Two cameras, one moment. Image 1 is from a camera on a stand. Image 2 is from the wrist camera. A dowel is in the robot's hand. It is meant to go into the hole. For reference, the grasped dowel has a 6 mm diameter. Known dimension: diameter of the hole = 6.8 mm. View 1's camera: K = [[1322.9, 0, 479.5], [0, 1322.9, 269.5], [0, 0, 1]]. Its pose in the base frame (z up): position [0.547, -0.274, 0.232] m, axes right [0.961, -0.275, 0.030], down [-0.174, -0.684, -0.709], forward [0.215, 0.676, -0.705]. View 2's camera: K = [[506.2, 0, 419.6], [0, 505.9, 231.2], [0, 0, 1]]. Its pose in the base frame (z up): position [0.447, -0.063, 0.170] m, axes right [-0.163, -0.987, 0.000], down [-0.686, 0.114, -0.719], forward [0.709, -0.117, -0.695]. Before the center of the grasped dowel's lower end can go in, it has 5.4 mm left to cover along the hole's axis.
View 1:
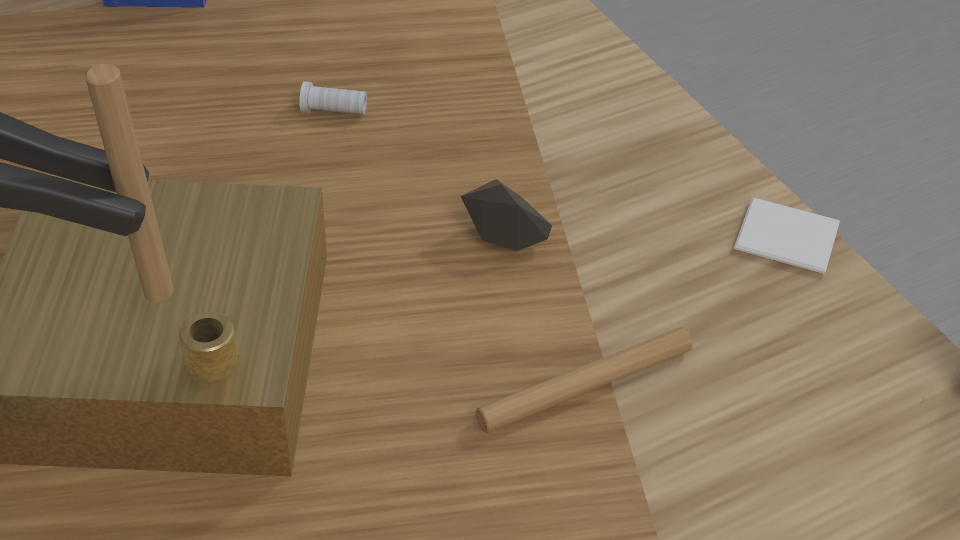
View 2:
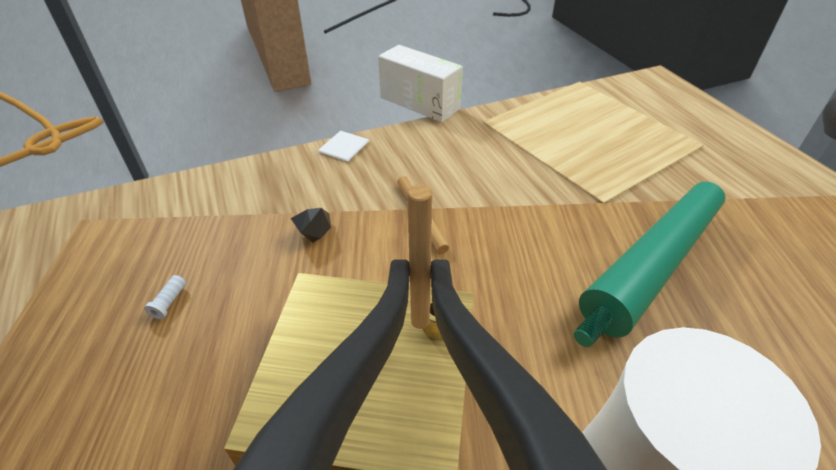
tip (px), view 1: x=158, y=292
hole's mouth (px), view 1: x=206, y=330
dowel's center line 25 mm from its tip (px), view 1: x=135, y=200
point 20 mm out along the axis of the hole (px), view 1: x=194, y=259
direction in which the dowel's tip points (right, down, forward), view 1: [0.01, 0.71, 0.71]
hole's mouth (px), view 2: x=438, y=308
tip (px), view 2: x=420, y=321
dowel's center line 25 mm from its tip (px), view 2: x=420, y=271
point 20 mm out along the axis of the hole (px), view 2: x=440, y=269
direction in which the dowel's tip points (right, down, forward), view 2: [0.00, 0.69, 0.72]
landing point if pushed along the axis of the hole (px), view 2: x=420, y=331
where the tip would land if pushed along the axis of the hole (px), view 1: x=162, y=310

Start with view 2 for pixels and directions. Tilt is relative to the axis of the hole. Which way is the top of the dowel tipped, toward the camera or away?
toward

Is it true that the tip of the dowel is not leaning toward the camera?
Yes

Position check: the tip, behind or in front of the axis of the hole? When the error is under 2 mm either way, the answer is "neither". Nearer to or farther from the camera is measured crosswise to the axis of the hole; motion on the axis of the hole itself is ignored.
in front

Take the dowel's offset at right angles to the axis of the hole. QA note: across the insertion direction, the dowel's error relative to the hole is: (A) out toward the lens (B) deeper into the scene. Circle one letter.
A

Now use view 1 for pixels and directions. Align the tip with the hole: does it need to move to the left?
no

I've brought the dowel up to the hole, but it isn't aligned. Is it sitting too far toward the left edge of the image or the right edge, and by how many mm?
The left edge, 8 mm

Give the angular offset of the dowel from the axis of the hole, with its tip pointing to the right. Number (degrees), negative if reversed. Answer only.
2

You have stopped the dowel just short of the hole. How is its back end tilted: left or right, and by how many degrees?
Left, 2°
